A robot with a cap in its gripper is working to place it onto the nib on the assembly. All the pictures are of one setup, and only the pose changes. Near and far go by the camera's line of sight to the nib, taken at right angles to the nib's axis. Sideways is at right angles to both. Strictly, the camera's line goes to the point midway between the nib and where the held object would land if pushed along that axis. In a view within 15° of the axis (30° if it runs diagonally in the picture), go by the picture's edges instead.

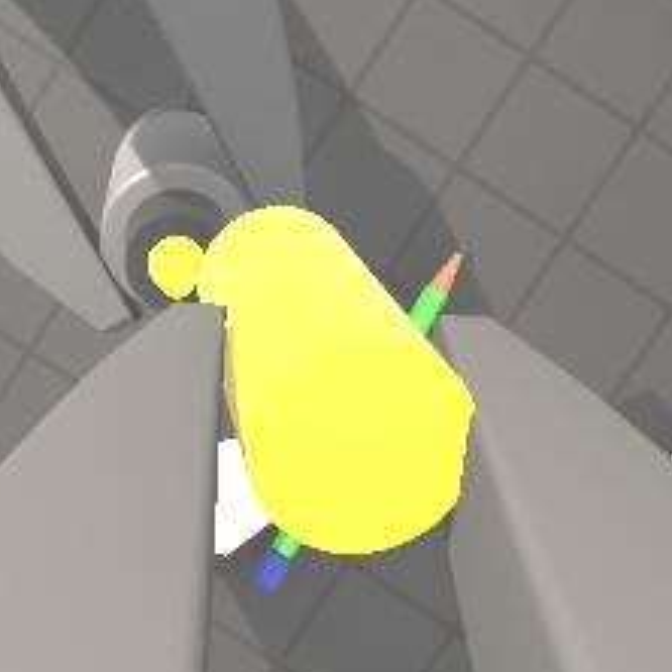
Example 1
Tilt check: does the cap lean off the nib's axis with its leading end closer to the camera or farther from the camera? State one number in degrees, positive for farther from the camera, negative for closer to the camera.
4

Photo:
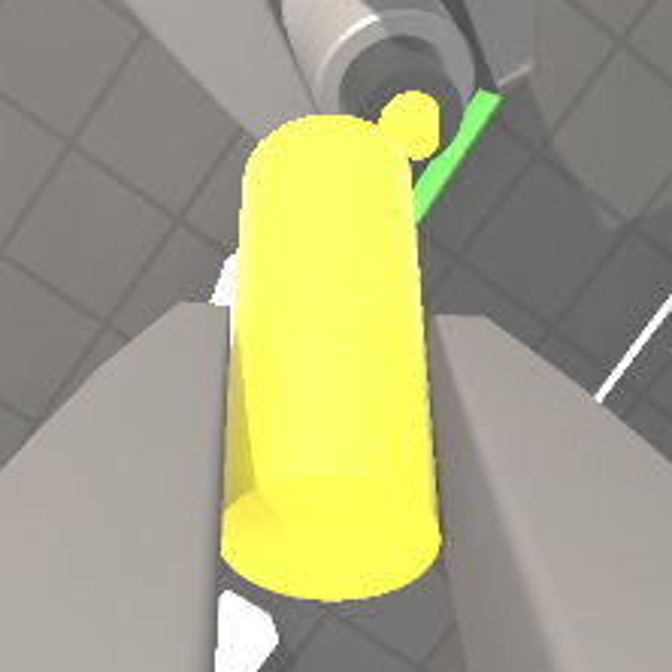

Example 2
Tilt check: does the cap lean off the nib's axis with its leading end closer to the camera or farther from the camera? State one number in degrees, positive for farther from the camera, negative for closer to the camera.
-5
